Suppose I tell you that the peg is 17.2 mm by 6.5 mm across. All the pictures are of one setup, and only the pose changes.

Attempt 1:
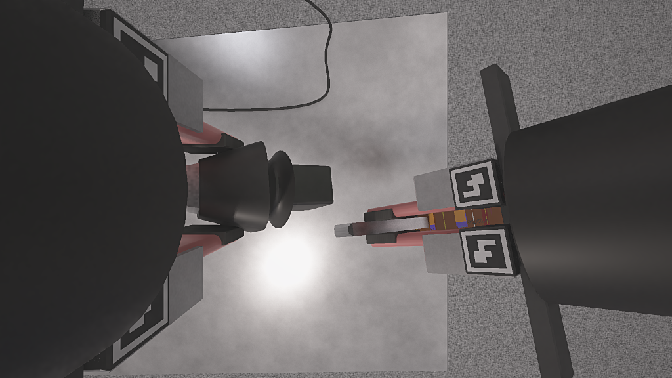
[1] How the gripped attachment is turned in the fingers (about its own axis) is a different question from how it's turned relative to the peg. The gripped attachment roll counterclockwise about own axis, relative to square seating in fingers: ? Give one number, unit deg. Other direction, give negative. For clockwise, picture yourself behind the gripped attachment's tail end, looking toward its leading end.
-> +10
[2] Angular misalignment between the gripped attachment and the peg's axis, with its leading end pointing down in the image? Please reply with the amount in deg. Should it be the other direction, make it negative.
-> 0
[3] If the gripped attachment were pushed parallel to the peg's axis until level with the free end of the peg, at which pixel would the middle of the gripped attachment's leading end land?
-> (337, 189)

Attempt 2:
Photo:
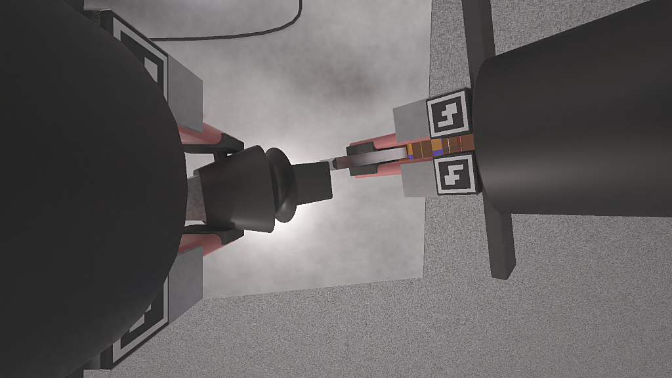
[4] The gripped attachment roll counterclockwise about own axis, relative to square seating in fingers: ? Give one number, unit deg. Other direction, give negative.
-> -2
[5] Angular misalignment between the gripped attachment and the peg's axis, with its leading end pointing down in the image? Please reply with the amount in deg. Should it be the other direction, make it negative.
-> +3
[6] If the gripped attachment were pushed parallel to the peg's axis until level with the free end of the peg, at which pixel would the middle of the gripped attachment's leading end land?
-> (332, 176)

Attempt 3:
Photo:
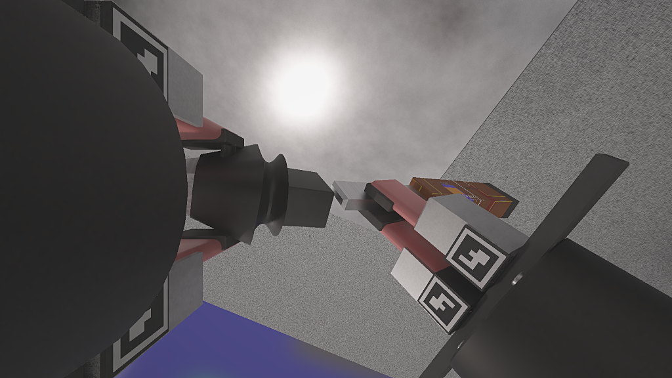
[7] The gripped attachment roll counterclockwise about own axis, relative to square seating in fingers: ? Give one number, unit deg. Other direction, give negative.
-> -22
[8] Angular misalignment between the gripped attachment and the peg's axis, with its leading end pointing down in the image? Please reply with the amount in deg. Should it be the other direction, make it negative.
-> +5
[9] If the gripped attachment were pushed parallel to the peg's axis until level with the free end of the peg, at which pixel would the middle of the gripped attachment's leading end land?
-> (334, 198)
